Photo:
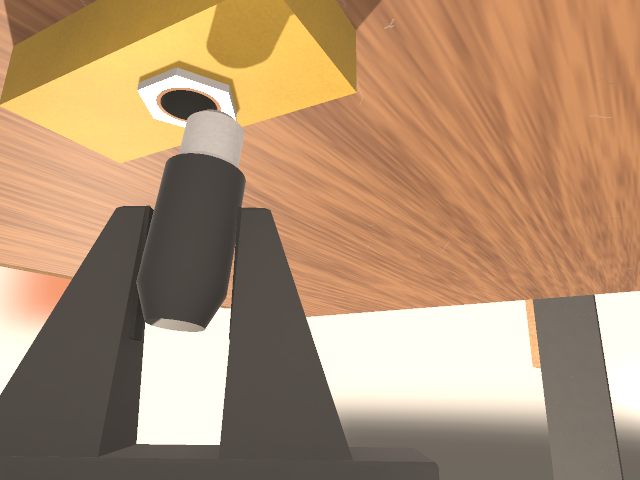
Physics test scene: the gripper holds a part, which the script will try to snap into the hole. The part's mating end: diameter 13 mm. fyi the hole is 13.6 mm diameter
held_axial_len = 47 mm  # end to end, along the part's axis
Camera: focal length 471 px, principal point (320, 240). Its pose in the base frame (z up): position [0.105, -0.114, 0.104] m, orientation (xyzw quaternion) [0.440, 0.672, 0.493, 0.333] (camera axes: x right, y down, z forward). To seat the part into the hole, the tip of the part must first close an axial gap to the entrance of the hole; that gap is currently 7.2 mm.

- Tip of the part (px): (217, 122)
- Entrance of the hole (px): (189, 106)
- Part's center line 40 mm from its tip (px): (182, 289)
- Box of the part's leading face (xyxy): [197, 109, 236, 133]
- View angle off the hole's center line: 59 degrees
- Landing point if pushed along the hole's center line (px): (219, 94)
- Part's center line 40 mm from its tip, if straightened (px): (201, 294)
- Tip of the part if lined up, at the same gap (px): (186, 132)
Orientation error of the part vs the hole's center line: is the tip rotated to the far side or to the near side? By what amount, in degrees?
Far side, 4 degrees
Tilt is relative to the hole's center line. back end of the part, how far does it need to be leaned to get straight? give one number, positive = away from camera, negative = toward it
+4°
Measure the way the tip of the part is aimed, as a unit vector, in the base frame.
[0.06, 0.11, -0.99]
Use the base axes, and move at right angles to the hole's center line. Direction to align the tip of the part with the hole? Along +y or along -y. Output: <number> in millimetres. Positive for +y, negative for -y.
-5.8
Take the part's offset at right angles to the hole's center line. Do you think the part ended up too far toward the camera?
Yes
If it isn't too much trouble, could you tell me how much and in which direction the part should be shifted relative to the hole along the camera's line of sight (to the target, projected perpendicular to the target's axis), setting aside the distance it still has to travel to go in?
7.1 mm away from the camera
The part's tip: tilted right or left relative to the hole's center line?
Right
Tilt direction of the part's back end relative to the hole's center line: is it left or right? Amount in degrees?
Left, 6 degrees
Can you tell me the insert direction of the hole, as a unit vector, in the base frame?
[0.00, 0.00, -1.00]
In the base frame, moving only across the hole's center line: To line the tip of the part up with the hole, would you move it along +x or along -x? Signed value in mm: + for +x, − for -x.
7.8
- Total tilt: 7 degrees
